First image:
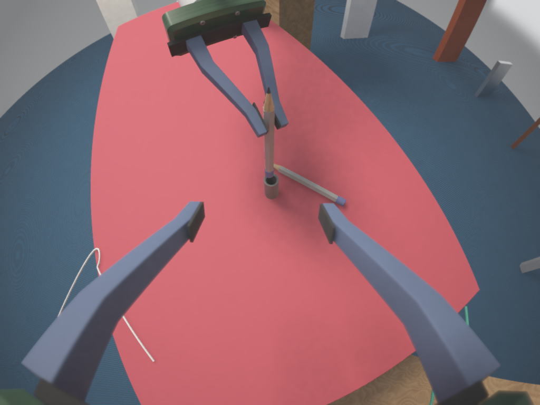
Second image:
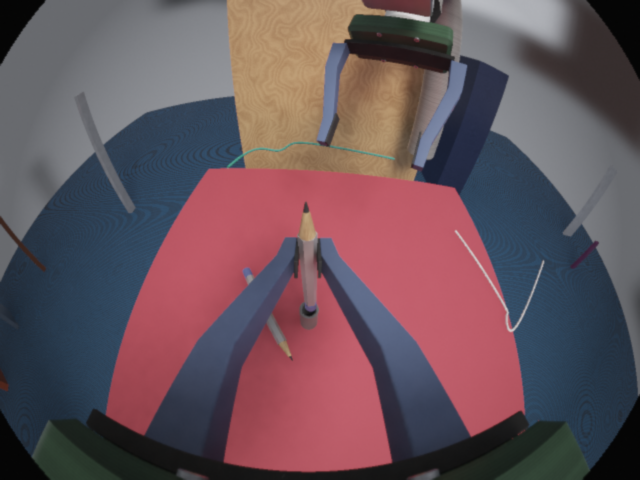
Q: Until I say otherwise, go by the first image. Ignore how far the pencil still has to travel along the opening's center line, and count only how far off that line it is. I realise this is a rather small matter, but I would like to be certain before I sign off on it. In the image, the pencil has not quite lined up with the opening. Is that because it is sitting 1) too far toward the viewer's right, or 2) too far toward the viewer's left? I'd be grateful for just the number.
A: 2

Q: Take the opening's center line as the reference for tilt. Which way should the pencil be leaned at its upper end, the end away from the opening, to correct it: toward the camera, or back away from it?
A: Toward the camera
